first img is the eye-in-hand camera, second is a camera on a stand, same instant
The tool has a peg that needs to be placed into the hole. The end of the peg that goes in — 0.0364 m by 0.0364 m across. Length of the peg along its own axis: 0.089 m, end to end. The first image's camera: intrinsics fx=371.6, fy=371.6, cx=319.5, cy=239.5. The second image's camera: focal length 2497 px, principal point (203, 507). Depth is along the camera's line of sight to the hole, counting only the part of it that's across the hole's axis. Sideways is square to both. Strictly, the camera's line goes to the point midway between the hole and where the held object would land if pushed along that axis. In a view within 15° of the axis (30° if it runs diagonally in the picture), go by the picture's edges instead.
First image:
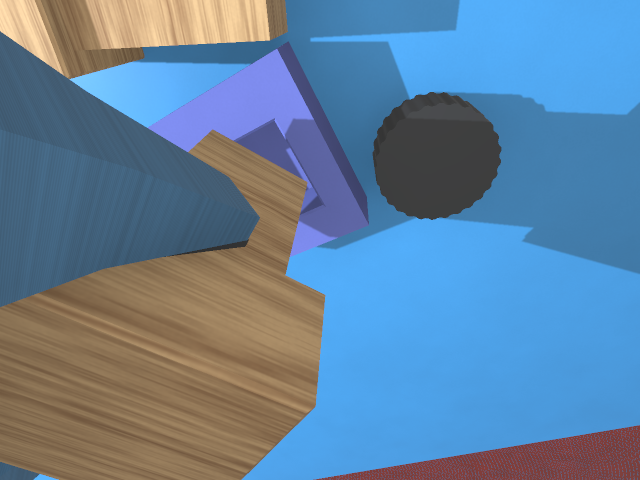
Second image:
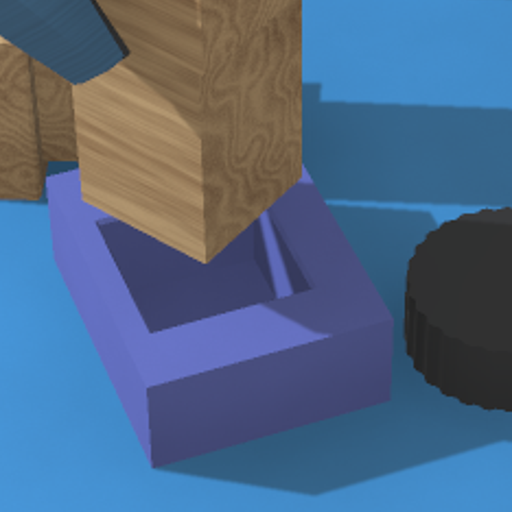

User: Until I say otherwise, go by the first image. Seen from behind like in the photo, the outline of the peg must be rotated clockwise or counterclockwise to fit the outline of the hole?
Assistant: clockwise
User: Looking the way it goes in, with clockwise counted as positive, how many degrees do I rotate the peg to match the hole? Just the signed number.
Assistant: +32
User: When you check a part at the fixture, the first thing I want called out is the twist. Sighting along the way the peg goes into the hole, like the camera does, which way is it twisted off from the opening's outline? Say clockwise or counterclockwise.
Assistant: counterclockwise
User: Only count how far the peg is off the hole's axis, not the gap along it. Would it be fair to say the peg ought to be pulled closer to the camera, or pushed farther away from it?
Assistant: pushed
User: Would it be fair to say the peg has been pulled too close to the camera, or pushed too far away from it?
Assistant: pulled
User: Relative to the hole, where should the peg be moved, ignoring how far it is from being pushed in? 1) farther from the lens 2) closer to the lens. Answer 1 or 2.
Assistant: 1
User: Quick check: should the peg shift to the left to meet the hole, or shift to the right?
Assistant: It should shift to the right.
